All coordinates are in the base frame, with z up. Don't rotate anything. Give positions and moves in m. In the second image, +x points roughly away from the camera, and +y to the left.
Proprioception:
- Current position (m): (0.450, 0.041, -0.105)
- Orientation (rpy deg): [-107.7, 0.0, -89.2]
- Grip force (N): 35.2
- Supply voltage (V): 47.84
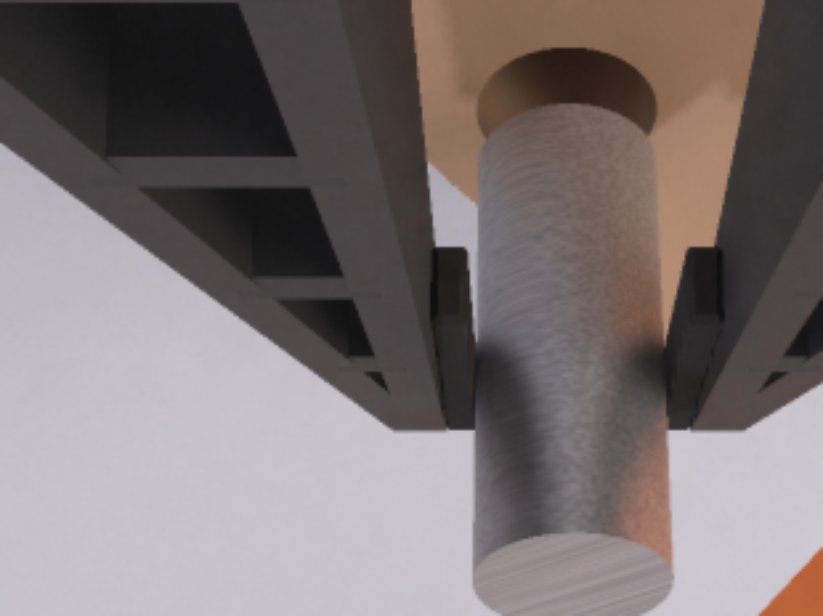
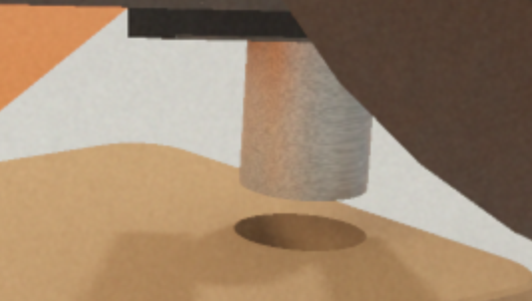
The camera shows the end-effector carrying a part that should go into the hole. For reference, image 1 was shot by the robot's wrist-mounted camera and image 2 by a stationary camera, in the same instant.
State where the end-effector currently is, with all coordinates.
(0.450, 0.041, -0.105)
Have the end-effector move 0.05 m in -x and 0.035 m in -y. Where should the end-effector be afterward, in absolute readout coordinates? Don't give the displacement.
(0.400, 0.006, -0.105)
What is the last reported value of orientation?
[-107.7, 0.0, -89.2]
